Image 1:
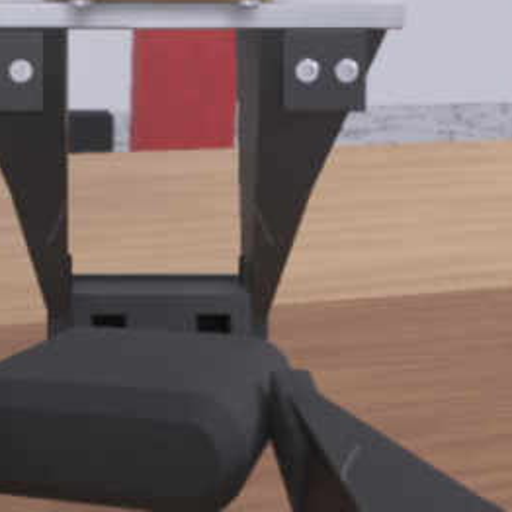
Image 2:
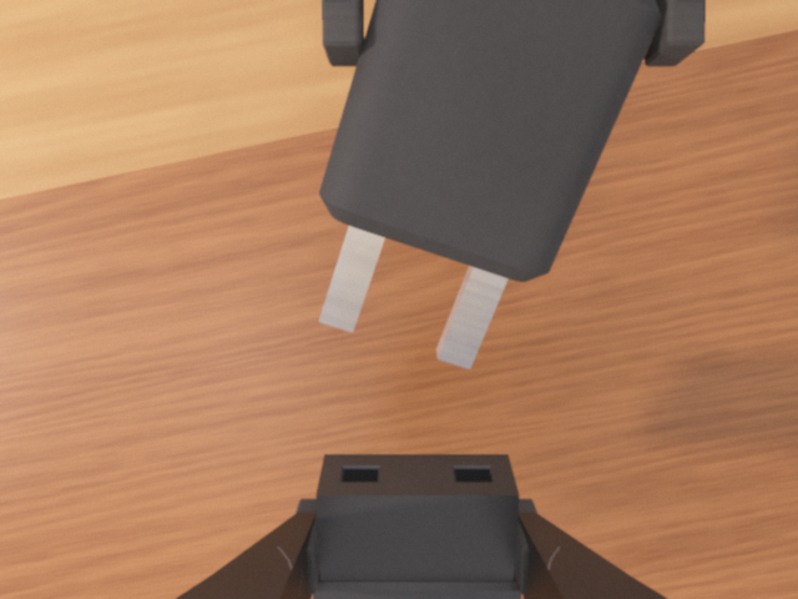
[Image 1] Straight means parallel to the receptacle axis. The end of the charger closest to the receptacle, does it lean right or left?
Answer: It leans right.

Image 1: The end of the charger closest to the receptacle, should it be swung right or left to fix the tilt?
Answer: It should be swung left.

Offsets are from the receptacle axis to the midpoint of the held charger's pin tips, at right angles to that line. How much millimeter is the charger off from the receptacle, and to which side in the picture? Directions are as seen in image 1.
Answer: 4.1 mm to the right
